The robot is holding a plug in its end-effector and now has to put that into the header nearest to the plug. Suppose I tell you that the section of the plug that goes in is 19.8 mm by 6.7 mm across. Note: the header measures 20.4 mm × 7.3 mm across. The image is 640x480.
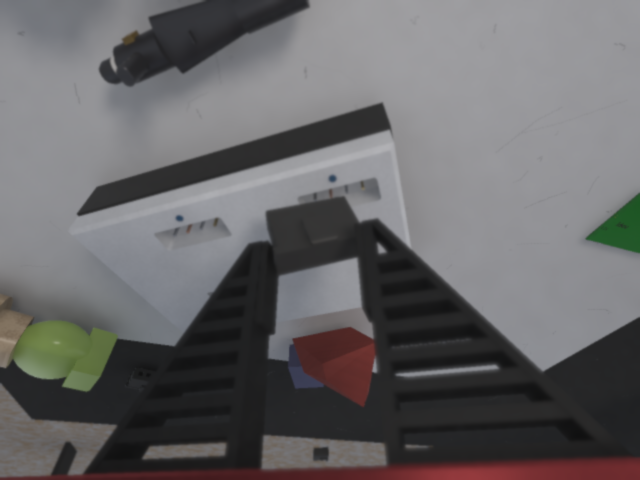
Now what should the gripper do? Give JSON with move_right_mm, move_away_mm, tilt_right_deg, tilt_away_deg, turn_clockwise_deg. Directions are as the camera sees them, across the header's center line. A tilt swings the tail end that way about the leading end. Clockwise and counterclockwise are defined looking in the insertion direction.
{"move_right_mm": 8.4, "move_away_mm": -0.4, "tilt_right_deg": -17, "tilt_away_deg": -3, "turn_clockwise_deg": -18}

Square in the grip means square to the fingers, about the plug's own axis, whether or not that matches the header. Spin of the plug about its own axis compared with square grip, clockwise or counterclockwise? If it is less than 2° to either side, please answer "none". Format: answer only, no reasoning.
Clockwise

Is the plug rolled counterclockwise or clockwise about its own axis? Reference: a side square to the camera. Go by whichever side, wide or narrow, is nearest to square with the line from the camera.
Clockwise
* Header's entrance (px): (339, 198)
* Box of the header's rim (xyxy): [296, 176, 381, 218]
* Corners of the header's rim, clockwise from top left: (296, 197), (376, 176), (381, 199), (305, 218)
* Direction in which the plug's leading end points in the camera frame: [-0.31, -0.70, 0.65]
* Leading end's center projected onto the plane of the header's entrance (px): (306, 201)
